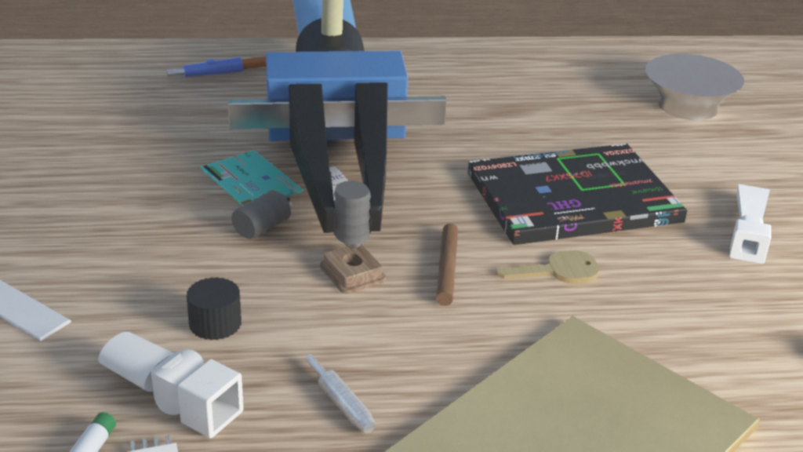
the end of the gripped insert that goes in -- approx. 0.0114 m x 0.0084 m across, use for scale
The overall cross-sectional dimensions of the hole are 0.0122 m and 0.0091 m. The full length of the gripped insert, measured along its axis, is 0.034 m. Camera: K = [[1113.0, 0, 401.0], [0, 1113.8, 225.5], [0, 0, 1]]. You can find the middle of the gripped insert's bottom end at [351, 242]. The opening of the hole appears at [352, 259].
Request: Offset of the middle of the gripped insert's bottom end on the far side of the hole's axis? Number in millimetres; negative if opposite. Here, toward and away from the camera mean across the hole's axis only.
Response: 7
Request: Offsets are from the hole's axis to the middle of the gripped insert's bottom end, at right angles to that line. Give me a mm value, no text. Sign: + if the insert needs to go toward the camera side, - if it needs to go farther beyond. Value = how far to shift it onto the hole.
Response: 7
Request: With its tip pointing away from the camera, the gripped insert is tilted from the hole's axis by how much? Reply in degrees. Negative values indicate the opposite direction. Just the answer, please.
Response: 0
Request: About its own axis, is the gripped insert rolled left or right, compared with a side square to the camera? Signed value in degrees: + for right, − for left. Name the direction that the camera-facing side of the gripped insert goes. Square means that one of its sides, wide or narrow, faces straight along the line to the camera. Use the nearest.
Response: 29
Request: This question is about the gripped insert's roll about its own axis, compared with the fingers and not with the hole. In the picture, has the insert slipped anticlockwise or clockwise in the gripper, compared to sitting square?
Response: anticlockwise
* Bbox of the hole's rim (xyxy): [343, 253, 362, 266]
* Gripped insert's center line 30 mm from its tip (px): [352, 195]
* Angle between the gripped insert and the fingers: 90°
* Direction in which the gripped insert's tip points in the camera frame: [-0.04, 0.83, 0.55]
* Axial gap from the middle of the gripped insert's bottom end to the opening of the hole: 6 mm
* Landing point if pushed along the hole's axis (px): [351, 252]
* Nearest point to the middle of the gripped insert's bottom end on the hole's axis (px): [352, 250]
